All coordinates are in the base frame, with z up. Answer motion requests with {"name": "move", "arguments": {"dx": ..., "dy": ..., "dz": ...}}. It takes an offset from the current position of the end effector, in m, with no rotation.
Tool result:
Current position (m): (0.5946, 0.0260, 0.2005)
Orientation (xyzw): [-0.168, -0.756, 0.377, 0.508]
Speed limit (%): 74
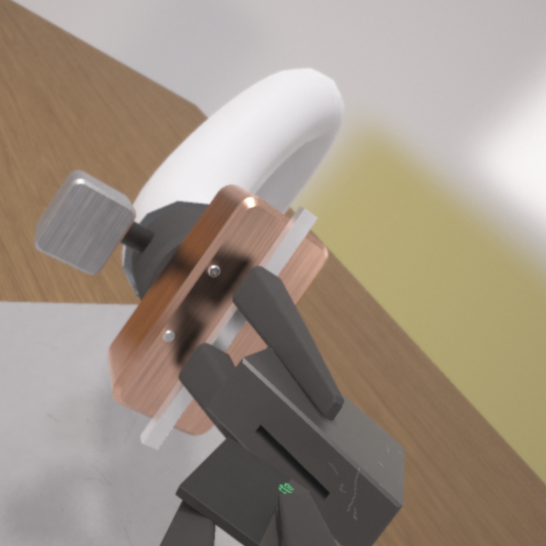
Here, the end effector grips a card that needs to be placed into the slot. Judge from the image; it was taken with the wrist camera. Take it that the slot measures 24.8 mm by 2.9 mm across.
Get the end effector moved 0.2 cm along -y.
{"name": "move", "arguments": {"dx": 0.0000, "dy": -0.0020, "dz": 0.0000}}
